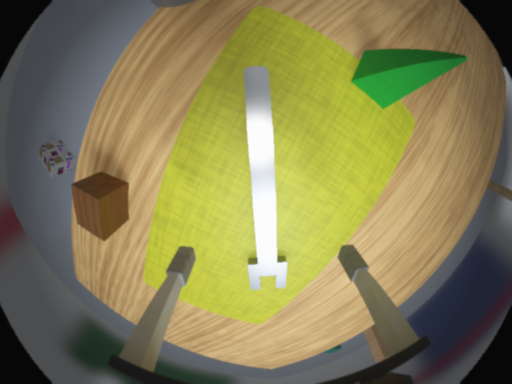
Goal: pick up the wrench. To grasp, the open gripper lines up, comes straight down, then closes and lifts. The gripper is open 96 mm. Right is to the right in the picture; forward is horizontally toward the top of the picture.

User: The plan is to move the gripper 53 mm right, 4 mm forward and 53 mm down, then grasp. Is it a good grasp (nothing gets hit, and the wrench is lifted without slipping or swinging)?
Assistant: No.

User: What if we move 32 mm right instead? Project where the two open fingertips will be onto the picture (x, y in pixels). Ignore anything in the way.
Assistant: [243, 255] and [373, 246]

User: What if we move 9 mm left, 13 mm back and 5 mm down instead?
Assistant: [189, 262] and [321, 262]

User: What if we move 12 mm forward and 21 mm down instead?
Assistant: [200, 222] and [331, 222]

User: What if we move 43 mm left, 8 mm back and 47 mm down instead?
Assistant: [169, 224] and [271, 228]

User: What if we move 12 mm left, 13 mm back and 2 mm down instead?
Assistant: [183, 263] and [317, 265]

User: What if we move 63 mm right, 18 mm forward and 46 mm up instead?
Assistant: [319, 293] and [446, 253]

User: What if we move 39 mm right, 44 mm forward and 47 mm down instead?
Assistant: [254, 169] and [362, 173]
